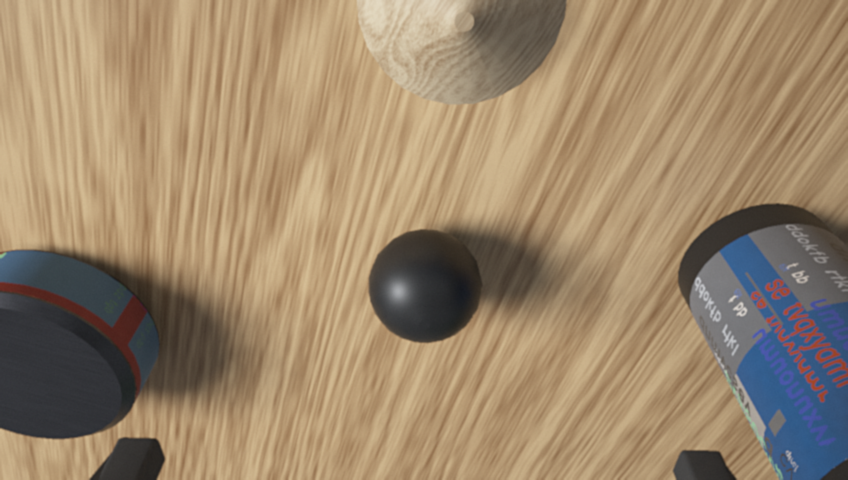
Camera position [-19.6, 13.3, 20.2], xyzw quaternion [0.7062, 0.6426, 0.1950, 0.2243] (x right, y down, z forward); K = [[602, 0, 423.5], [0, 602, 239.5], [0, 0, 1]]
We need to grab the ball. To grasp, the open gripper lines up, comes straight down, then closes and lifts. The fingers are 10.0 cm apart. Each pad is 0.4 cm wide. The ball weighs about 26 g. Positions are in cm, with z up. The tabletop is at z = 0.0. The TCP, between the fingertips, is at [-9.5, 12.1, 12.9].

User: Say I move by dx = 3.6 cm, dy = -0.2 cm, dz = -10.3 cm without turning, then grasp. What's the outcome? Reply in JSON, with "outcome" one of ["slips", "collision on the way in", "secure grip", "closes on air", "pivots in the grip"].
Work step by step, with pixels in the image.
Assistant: Open fingertips: [293, 272] and [563, 278]
Their height above the table: 2.6 cm
Way in: clear.
The fingers overlap it by 1.7 cm from their tips.
Width at the pads: 3.9 cm
Once gripped, the pads press on it about 20° from head-on.
Weight: about 26 g
Center of mass: [425, 285], 0.9 cm horizontally from the middle of where it's gripped
The pads can hold that.
Answer: {"outcome": "secure grip"}
